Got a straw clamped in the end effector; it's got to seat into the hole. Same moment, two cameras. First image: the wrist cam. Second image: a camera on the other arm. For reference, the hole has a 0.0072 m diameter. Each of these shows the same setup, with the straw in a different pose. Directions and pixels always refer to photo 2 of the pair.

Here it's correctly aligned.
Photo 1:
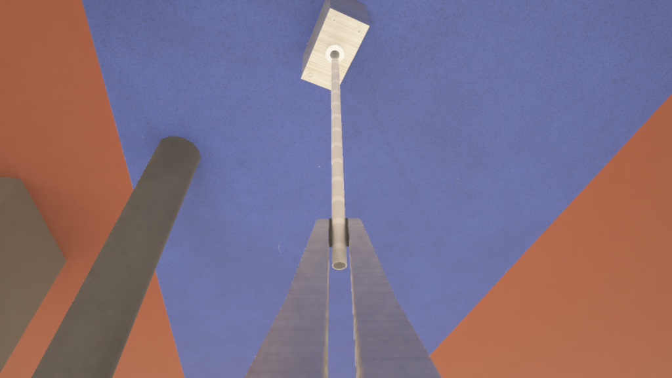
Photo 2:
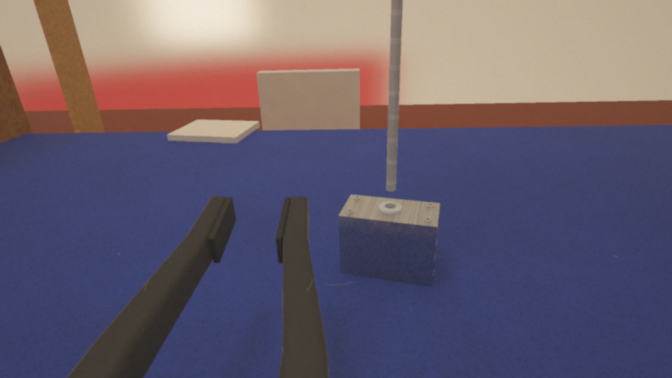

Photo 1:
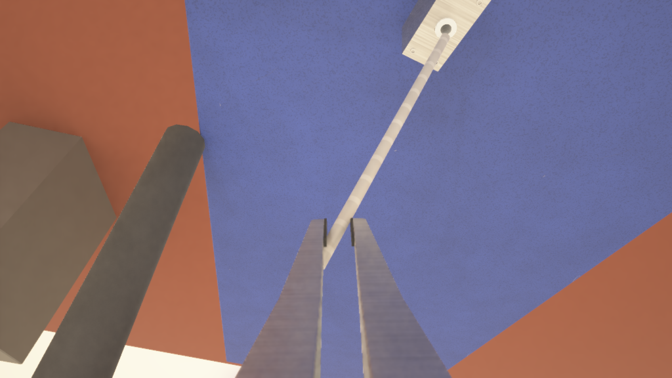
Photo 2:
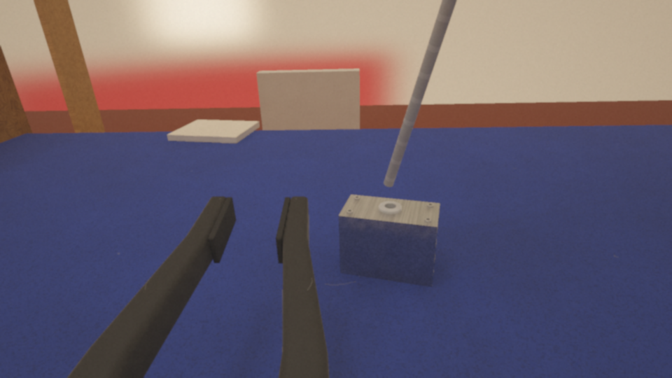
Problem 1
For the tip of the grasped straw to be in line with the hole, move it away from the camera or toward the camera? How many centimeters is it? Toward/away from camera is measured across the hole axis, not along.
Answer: 0.27 cm away
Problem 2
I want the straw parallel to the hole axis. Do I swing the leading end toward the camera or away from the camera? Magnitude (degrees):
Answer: 18° toward
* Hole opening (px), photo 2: (390, 205)
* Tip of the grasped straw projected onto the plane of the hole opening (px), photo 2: (387, 207)
